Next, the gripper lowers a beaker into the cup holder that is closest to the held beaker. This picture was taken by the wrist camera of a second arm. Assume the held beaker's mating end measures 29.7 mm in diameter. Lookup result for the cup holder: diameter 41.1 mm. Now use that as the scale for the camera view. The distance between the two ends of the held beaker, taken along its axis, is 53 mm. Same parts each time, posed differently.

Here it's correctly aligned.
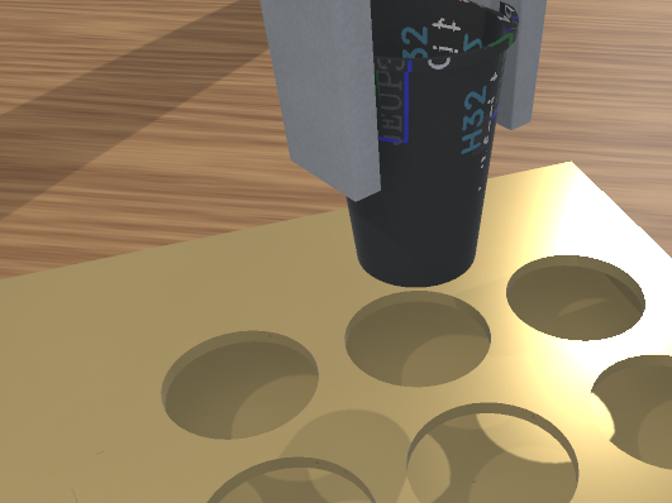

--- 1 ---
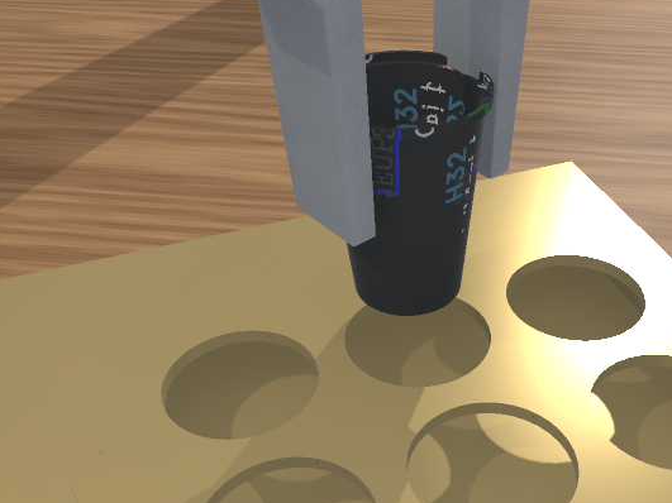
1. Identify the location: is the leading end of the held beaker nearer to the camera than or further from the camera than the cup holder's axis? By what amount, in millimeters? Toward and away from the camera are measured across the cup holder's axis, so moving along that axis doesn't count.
12.1 mm further
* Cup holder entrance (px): [417, 335]
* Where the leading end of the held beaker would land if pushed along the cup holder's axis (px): [408, 308]

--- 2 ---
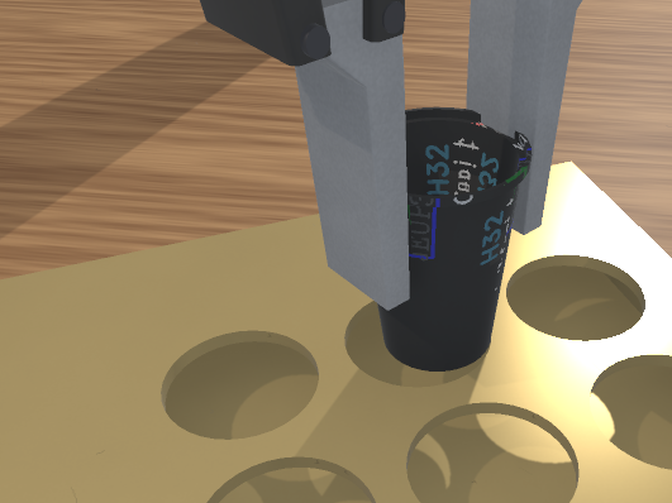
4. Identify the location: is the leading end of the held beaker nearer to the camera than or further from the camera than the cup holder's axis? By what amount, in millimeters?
1.6 mm nearer
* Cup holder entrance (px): [417, 335]
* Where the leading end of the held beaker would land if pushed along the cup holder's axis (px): [437, 339]

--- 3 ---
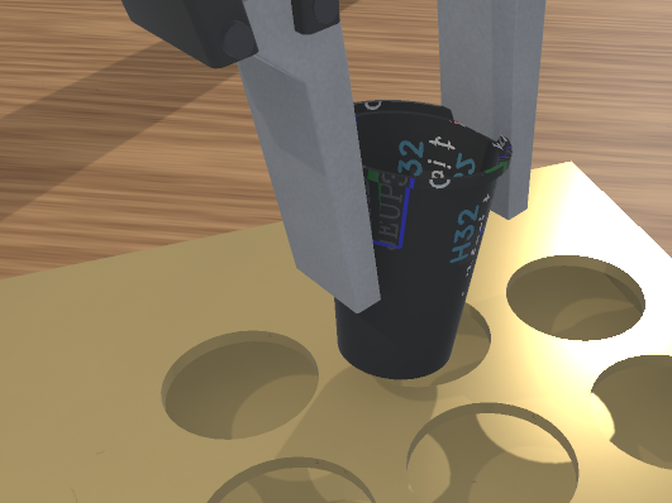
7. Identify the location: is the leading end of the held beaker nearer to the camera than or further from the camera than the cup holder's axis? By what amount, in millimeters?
12.5 mm nearer
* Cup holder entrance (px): [417, 335]
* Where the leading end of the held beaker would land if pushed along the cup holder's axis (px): [396, 366]
